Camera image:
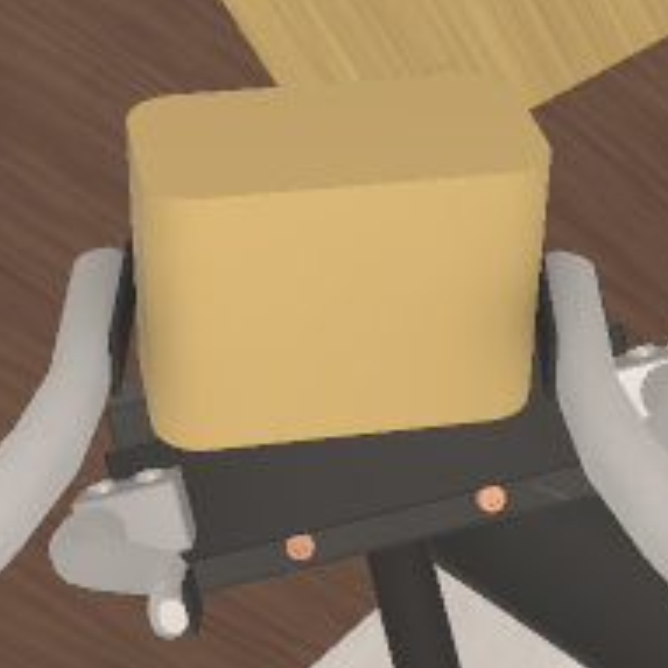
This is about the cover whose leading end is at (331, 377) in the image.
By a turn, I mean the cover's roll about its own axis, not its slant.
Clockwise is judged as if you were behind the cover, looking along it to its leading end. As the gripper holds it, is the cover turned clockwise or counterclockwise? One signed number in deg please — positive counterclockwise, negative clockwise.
11

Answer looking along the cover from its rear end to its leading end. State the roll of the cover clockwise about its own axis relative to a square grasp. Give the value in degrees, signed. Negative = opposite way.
-11

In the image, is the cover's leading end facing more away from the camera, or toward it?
away

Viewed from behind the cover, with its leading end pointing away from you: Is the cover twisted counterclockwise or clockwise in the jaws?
counterclockwise
